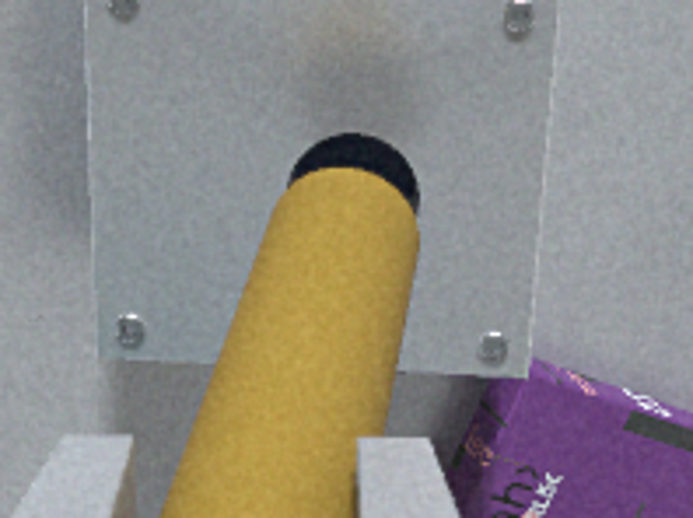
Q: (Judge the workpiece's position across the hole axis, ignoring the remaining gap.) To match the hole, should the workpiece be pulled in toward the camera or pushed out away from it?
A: Pushed out
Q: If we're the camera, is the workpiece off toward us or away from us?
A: toward us
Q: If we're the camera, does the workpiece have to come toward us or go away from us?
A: away from us
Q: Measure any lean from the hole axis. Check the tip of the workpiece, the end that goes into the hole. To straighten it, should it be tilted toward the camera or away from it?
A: Away from it
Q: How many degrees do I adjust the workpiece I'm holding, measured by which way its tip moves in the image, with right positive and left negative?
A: -3°
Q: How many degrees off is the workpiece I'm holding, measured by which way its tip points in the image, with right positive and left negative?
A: 3°
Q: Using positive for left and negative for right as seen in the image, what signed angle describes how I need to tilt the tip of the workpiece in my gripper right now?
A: 3°
